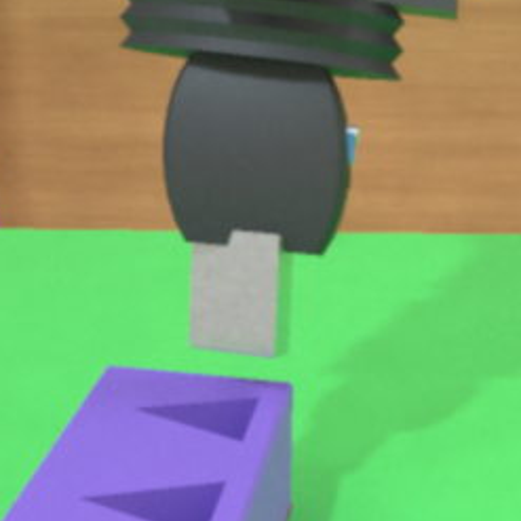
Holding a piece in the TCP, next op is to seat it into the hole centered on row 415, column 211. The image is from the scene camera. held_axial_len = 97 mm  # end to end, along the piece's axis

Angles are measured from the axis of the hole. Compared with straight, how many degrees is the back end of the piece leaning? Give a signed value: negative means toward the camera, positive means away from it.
+15°
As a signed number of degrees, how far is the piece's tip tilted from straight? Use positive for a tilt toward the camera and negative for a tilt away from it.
+15°
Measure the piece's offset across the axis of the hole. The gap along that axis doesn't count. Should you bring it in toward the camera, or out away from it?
In toward the camera
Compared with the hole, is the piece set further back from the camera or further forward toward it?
Further back
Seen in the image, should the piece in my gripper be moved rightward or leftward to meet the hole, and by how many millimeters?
Leftward, 7.1 mm
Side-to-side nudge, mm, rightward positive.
-7.1 mm
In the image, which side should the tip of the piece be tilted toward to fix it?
Right
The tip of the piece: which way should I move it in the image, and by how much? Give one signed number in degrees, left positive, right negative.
-2°
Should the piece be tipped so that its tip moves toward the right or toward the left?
Its tip should move toward the right.
